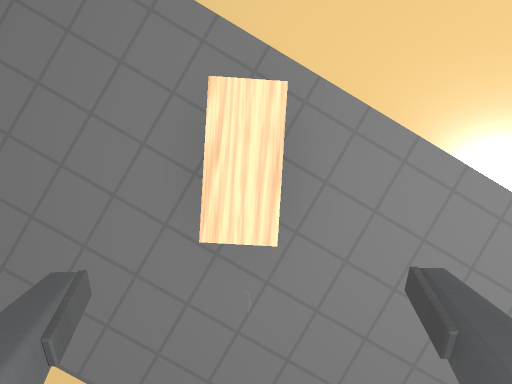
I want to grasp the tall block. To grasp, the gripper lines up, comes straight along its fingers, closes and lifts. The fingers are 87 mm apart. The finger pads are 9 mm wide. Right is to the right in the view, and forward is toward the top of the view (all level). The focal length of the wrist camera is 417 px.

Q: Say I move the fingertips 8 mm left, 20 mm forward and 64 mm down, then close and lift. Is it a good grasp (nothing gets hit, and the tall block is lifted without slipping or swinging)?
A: Yes

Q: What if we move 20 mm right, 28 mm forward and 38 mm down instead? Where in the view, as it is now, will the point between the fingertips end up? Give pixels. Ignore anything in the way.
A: (302, 177)

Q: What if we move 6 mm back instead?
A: (250, 301)

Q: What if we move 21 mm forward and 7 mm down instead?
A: (248, 203)
